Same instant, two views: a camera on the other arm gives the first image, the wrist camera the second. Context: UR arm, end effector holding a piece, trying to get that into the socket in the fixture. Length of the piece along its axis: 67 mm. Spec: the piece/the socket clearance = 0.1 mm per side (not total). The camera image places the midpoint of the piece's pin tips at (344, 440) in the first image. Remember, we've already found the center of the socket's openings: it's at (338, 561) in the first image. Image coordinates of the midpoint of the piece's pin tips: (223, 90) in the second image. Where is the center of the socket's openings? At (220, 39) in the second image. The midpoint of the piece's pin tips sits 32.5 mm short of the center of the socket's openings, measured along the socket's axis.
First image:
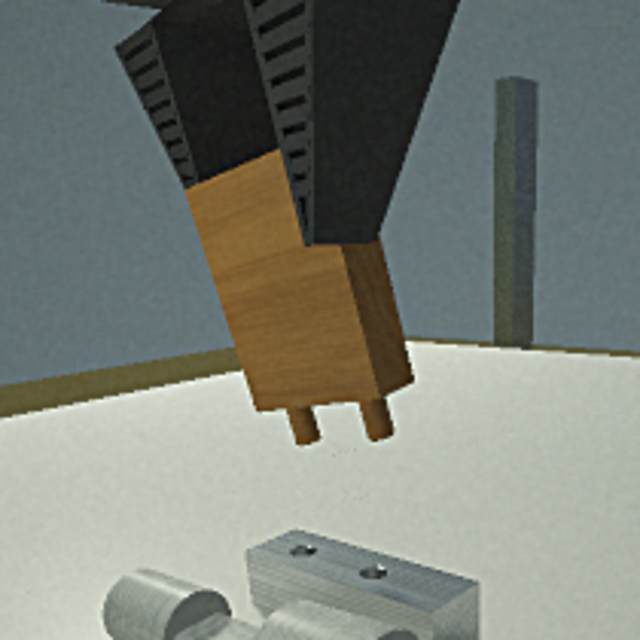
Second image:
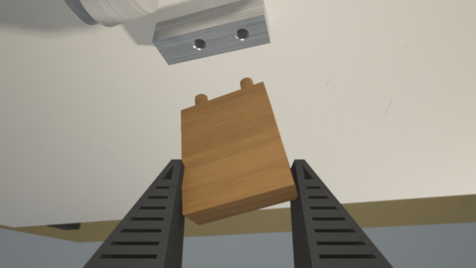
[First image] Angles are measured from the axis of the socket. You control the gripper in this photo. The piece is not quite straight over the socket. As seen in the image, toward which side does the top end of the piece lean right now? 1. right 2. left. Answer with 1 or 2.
2
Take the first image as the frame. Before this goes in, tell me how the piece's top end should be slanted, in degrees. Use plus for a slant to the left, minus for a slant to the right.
-11°
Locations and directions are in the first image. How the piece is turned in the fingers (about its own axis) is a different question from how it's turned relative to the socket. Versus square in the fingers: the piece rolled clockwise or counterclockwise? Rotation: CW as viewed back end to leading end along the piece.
counterclockwise
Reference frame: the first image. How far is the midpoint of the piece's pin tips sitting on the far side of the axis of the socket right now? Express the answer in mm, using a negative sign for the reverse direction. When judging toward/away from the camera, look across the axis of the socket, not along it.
4.9
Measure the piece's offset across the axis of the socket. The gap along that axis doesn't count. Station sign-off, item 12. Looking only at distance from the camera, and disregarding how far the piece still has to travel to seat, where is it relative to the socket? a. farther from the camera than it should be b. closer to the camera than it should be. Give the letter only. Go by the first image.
a
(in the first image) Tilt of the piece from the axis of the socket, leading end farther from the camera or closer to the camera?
closer
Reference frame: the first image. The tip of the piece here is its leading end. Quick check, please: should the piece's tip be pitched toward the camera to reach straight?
No
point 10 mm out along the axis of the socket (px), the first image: (335, 527)
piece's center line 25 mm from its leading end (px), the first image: (317, 345)
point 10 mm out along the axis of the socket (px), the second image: (219, 51)
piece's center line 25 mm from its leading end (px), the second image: (229, 124)
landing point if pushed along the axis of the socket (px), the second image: (224, 47)
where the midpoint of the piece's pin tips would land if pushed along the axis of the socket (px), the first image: (352, 552)
